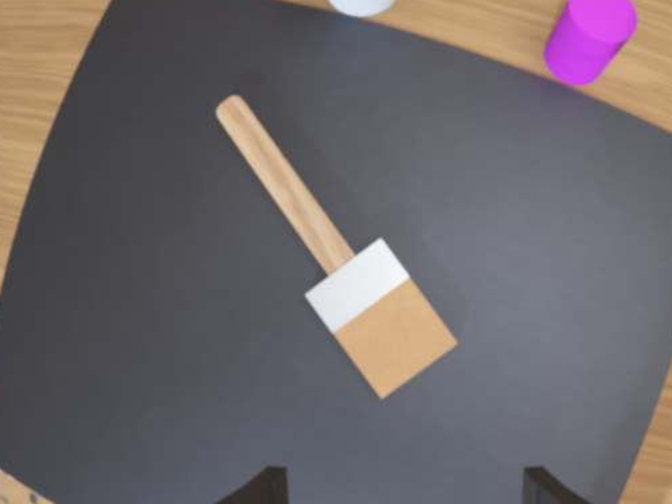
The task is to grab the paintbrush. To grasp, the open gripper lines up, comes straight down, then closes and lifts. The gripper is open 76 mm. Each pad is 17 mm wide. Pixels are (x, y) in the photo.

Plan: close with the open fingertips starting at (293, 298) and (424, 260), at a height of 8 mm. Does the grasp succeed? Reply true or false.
true
